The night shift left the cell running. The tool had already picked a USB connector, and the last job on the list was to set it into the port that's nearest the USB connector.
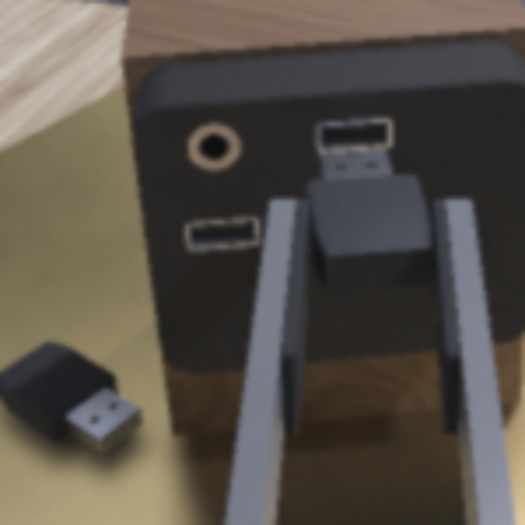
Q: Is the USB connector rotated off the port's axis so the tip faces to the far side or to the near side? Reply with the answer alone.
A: Far side
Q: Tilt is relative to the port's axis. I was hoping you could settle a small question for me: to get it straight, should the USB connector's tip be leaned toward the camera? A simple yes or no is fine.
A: Yes
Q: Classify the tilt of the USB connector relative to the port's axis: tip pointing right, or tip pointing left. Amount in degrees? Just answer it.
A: 1° left
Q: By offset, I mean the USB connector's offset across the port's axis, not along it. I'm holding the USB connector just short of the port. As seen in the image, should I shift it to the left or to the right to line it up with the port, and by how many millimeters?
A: To the right, 1.3 mm
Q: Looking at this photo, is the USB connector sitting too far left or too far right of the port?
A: It's sitting too far left.
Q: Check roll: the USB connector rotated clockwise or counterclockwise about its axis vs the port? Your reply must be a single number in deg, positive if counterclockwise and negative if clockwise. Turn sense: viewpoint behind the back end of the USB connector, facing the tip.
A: -2
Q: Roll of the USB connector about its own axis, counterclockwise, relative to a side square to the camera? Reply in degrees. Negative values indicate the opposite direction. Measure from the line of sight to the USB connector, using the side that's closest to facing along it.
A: -12
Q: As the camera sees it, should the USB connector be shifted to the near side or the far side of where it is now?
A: the near side
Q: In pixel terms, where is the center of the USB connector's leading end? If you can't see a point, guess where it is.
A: [352, 162]
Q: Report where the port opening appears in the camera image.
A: [354, 135]
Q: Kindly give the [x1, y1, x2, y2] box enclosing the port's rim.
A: [320, 121, 388, 150]
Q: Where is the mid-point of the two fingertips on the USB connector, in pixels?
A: [370, 234]
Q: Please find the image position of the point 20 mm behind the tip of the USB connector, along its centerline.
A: [366, 220]
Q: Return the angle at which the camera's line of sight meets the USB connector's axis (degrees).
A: 29
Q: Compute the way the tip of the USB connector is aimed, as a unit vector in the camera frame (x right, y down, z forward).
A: [-0.13, -0.41, 0.90]
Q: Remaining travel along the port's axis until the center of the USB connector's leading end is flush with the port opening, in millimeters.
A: 5.9 mm
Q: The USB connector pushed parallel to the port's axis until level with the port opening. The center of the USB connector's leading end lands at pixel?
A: [349, 145]
